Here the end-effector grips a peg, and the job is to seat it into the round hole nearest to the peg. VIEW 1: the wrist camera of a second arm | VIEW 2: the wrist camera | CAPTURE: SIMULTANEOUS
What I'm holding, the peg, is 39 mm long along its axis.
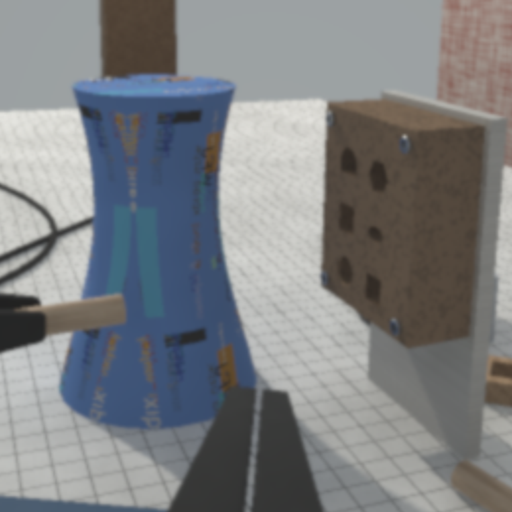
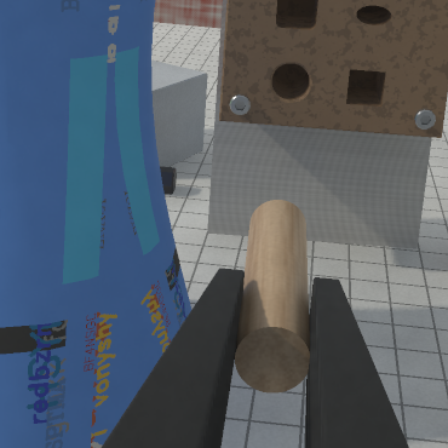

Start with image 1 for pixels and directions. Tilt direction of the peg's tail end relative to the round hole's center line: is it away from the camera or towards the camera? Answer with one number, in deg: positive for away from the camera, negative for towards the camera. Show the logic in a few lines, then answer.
If it were straight, the peg would be seen about 77° from end-on
It's seen about 78° from end-on
Its tail end leans 78 - 77 = 1° away from the camera, so its tip points towards the camera
Answer: +1
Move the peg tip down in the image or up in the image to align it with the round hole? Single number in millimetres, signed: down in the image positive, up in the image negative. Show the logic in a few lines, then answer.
Tip at [122, 308], round hole at [344, 270]
Gap along the axis ≈ 82.6 mm
Pushed straight in, it lands at [340, 276]
Its miss has a component of 5.2 px down in the image
Scale that way ≈ 2.72 px/mm
Offset = 5.2 / 2.72 = 1.9 mm
Answer: -1.9
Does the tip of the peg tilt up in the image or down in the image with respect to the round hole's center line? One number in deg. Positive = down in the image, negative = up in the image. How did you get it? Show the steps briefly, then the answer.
Tip at [122, 308]
20 mm back along its center line: [61, 318]
If it were straight, that would be at [61, 317]
The difference has a component of 0.5 px down in the image
At about 3.12 px/mm, that's 0.5 / 3.12 = 0.2 mm
Its tail end leans asin(0.2 / 20) = 1° that way, so its tip points up in the image
Answer: -1
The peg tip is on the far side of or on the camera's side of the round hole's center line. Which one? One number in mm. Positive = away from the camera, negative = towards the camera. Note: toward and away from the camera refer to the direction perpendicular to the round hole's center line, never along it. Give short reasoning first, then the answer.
Image 1: tip at [122, 308], round hole at [344, 270]
Image 2: tip at [277, 225], round hole at [290, 82]
Let g be the gap along the axis, d the offset away from image 1's camera, and s the offset downward in image 1
s ≈ 1.9 mm
In image 1 it looks 74.8 mm out along the axis: 0.88 g + 0.47 d = 74.8
In image 2 it looks -3.0 mm across the axis (right is positive): -0.96 d + 0.28 s = -3.0
Solving: g = 83.0 mm, d = 3.7 mm
Answer: +3.7
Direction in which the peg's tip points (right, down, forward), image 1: [0.92, -0.09, 0.39]
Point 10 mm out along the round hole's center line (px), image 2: [291, 92]
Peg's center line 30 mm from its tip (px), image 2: [274, 320]
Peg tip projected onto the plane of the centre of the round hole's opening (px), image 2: [280, 92]
